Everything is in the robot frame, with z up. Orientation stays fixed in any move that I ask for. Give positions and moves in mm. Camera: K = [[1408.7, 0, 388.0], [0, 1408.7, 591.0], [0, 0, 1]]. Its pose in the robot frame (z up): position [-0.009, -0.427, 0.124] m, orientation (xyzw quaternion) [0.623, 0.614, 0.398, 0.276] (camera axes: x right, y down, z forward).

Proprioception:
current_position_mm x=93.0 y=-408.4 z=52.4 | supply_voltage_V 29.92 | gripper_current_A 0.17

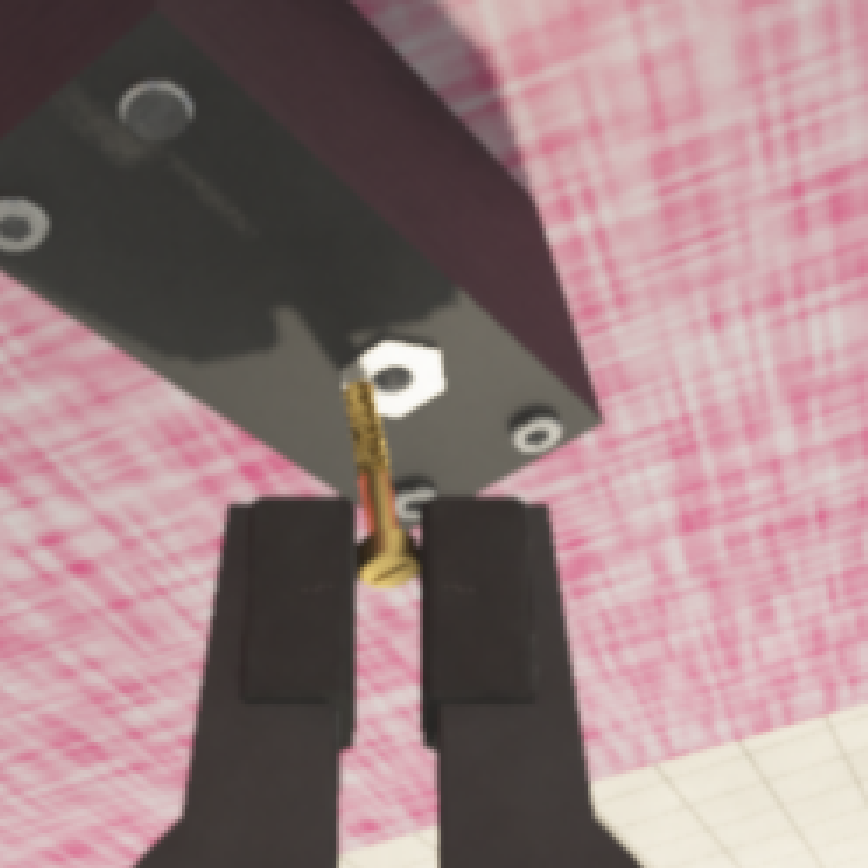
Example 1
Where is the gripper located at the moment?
x=93.0 y=-408.4 z=52.4
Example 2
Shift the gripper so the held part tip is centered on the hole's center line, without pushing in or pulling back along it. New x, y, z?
x=93.3 y=-405.0 z=52.4
